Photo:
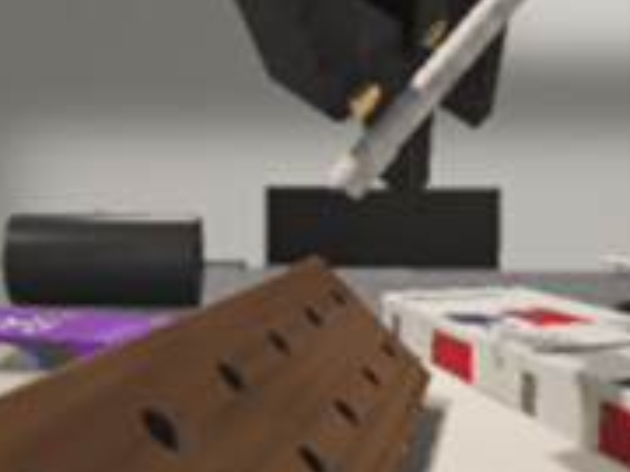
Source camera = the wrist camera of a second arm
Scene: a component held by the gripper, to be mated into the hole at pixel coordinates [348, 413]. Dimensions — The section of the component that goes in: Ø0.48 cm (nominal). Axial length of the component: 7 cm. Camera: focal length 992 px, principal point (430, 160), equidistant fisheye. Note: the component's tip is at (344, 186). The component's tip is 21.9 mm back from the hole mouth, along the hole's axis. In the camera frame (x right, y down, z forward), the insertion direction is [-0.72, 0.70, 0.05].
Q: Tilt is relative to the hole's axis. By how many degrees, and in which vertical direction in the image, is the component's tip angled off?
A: 5° down
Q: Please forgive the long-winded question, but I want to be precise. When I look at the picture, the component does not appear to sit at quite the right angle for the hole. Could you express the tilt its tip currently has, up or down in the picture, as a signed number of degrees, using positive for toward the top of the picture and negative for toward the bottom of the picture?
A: -5°
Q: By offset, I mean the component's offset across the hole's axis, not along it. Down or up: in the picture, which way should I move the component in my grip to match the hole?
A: down
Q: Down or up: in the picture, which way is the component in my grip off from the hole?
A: up
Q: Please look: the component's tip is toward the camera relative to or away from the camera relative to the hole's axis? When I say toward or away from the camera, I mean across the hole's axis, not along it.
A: Toward
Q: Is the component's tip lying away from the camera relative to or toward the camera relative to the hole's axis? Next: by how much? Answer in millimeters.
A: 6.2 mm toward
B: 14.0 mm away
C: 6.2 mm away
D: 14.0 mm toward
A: A
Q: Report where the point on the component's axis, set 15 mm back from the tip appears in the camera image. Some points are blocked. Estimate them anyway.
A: (422, 94)
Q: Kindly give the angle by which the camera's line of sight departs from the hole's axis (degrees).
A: 74
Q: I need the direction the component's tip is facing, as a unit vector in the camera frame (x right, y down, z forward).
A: [-0.65, 0.76, 0.06]
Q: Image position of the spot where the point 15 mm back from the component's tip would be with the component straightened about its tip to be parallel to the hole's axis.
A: (430, 102)
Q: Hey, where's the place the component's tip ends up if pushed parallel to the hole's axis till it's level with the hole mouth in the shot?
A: (224, 304)
